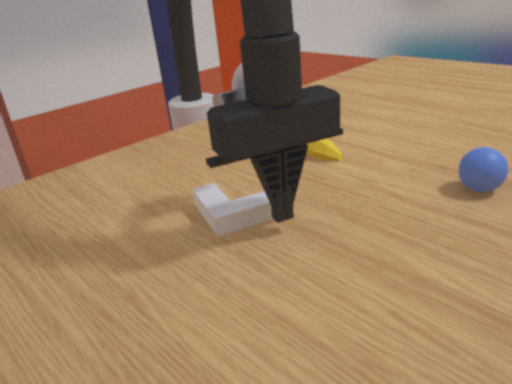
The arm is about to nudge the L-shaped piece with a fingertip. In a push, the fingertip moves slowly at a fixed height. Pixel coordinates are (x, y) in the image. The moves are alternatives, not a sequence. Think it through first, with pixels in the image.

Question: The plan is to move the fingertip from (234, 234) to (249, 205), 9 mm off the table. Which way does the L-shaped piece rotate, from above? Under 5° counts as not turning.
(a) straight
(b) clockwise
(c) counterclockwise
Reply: Center of mass: (230, 208)
Looking along the push, its line passes 18 mm right of the center of mass.
Pushing on the right turns it counterclockwise.
Answer: c

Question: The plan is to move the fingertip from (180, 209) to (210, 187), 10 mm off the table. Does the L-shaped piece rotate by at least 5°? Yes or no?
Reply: Center of mass: (230, 208)
Looking along the push, its line passes 50 mm left of the center of mass.
Pushing on the left turns it clockwise.
Answer: Yes

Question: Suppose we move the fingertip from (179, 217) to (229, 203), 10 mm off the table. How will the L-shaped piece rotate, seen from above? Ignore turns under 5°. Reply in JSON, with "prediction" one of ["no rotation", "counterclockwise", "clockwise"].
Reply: Center of mass: (230, 208)
Looking along the push, its line passes 11 mm left of the center of mass.
Pushing on the left turns it clockwise.
Answer: {"prediction": "clockwise"}

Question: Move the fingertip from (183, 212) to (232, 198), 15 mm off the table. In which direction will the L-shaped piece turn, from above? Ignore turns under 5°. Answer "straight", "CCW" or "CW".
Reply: Center of mass: (230, 208)
Looking along the push, its line passes 9 mm left of the center of mass.
Pushing on the left turns it clockwise.
Answer: CW
